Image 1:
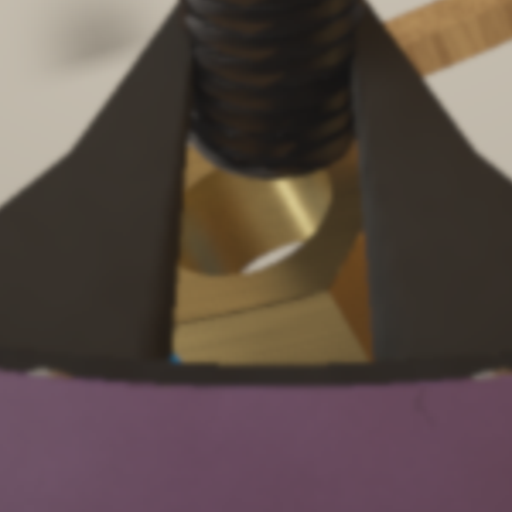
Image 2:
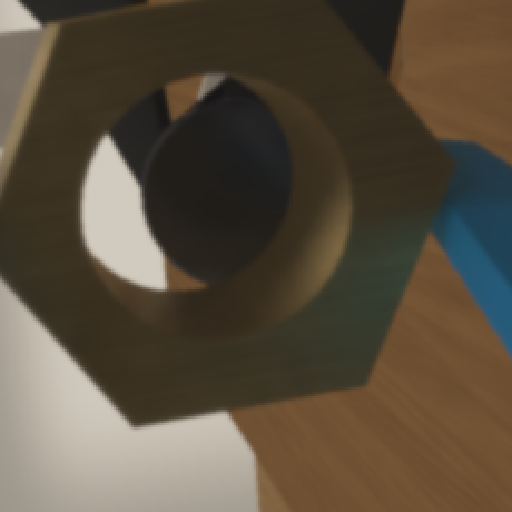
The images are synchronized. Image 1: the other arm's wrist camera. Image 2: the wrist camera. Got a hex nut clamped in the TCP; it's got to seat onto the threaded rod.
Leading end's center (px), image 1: (245, 211)
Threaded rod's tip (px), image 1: (272, 128)
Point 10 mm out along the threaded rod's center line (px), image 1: (272, 180)
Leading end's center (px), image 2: (179, 179)
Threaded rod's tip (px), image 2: (236, 199)
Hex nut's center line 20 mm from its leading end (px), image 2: (215, 208)
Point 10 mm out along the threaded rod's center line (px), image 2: (222, 219)
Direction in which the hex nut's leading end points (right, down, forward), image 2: [0.00, -0.15, 0.99]
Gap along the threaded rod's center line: 11.1 mm
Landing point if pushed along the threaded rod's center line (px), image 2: (197, 159)
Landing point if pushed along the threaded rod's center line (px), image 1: (243, 152)
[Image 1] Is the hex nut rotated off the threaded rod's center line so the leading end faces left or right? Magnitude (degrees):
Left, 21°
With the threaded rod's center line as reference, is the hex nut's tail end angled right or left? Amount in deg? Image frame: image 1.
Right, 21°
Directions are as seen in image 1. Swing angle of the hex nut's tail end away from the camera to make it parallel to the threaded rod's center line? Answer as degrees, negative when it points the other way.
2
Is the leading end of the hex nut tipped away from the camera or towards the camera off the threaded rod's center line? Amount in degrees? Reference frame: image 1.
Away, 2°
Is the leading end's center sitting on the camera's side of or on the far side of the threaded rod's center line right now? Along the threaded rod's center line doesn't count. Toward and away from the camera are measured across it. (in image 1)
Camera's side
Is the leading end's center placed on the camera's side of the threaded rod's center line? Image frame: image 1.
Yes
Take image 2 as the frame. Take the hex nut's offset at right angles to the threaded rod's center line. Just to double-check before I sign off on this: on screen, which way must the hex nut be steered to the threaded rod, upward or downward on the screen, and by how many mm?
Downward, 4.4 mm
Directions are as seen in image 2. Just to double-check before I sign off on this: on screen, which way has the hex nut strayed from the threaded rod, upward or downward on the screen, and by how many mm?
Upward, 4.4 mm
